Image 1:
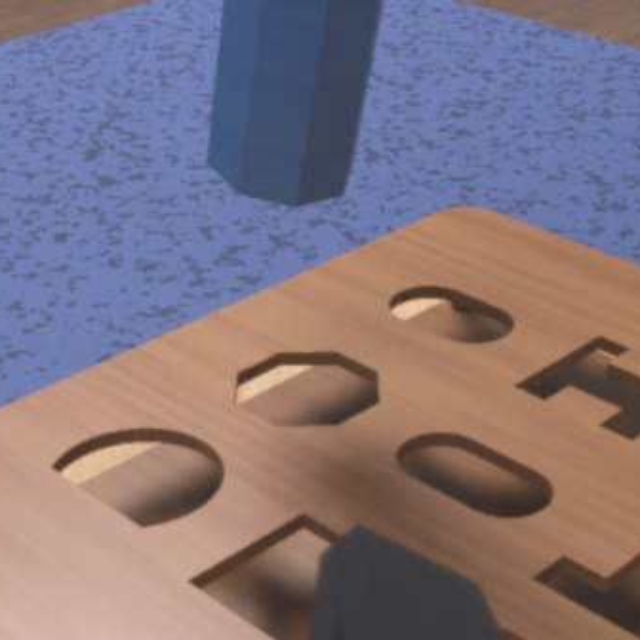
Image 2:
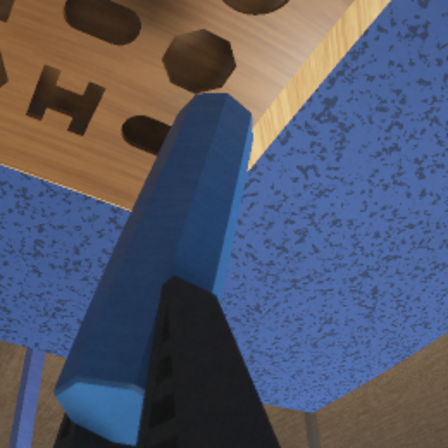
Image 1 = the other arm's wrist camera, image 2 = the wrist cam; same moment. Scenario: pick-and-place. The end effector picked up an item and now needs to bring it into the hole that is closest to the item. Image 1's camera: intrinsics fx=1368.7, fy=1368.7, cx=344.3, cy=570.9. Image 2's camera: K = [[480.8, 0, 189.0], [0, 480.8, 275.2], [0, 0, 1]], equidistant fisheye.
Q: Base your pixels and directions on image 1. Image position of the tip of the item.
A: (280,168)
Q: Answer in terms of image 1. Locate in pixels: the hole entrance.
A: (307,387)
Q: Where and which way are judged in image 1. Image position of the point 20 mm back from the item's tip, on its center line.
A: (297,50)
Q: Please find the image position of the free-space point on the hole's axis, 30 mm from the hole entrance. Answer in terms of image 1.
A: (303,229)
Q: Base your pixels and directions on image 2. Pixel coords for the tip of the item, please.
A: (215,125)
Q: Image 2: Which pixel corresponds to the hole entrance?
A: (199,62)
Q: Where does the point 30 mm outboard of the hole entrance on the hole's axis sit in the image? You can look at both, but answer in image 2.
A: (200,103)
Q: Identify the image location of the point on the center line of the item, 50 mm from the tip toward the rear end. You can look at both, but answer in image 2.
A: (180,231)
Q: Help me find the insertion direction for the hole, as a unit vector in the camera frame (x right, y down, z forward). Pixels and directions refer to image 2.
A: [0.00, -0.78, 0.62]
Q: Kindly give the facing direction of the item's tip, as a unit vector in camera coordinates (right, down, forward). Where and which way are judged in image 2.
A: [0.20, -0.71, 0.67]
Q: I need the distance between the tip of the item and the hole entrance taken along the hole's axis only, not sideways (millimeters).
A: 39 mm
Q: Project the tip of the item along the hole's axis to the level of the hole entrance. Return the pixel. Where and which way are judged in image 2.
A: (211,68)
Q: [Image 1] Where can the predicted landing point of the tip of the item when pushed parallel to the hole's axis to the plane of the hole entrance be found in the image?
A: (287,377)
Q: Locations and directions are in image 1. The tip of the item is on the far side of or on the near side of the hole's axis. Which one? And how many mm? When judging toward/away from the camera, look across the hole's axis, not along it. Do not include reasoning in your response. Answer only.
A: far side, 4 mm
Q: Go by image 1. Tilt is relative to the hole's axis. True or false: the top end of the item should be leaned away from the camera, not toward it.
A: True
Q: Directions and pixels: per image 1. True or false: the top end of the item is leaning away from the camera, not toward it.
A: False
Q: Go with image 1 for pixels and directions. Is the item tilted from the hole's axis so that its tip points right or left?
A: left
